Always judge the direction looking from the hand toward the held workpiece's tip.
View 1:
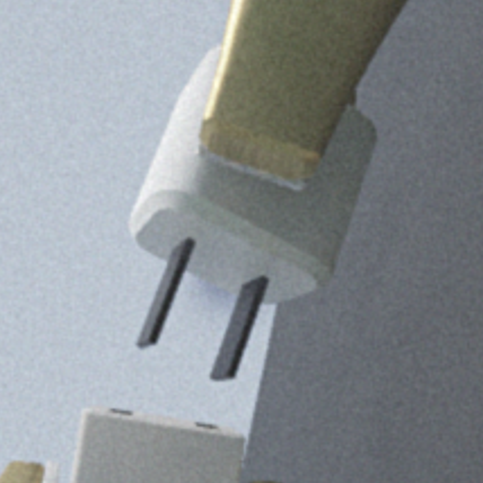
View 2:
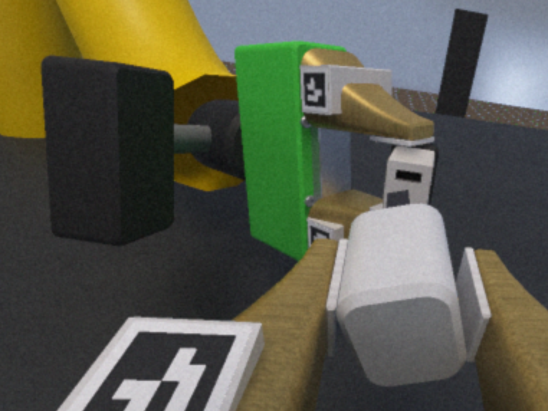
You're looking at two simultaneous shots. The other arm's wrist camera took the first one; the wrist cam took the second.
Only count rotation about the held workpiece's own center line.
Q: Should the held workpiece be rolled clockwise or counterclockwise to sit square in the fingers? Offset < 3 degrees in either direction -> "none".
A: clockwise
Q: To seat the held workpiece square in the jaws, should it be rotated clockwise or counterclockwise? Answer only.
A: clockwise
